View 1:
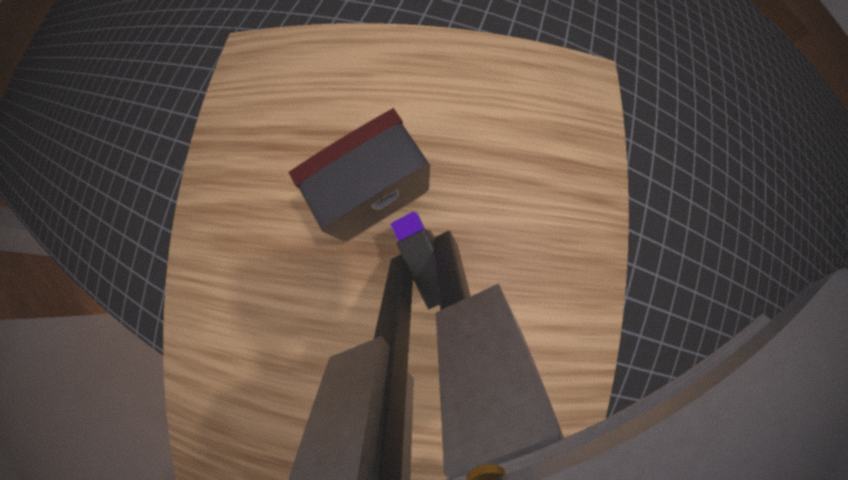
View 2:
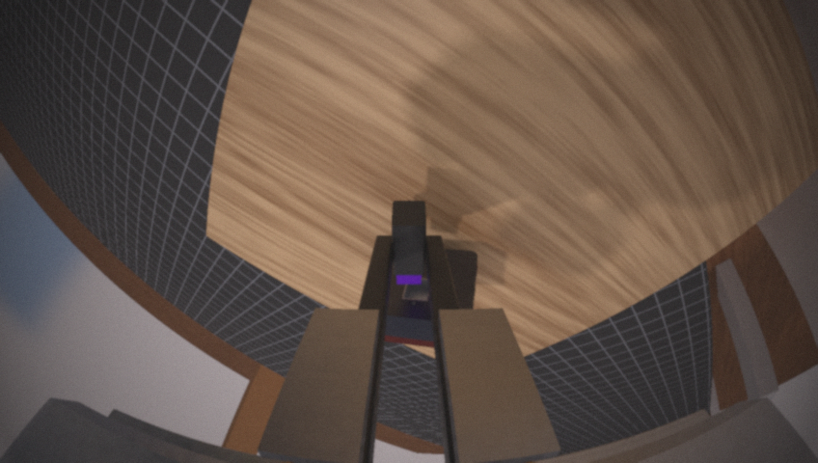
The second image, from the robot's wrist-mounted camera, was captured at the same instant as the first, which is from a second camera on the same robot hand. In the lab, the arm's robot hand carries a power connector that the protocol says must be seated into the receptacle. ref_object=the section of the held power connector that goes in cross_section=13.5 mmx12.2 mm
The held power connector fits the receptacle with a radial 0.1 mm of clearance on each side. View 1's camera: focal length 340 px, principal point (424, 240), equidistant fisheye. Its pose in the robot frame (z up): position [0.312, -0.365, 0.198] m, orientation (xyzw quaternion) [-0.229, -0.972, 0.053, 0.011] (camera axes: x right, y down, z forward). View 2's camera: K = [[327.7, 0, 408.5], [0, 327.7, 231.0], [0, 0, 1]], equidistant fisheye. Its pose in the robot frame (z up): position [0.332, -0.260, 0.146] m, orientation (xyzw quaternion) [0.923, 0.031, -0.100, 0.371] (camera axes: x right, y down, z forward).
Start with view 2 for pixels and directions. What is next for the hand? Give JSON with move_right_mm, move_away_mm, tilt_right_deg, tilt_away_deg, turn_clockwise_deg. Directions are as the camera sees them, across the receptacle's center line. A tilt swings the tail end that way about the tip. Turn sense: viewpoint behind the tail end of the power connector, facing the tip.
{"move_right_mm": 3.1, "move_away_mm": -1.2, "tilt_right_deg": -6, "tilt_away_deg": 2, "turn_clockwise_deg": 12}
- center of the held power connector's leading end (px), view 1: (405, 218)
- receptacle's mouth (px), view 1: (386, 201)
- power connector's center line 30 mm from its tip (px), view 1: (433, 276)
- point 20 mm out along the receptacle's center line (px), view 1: (408, 236)
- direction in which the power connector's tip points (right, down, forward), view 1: [-0.43, -0.90, 0.10]
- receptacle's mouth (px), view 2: (417, 288)
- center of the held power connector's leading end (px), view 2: (409, 274)
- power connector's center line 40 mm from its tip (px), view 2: (409, 216)
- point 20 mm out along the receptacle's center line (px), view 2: (413, 264)
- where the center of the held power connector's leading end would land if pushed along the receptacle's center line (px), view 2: (411, 288)
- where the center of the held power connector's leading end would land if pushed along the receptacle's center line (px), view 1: (392, 197)
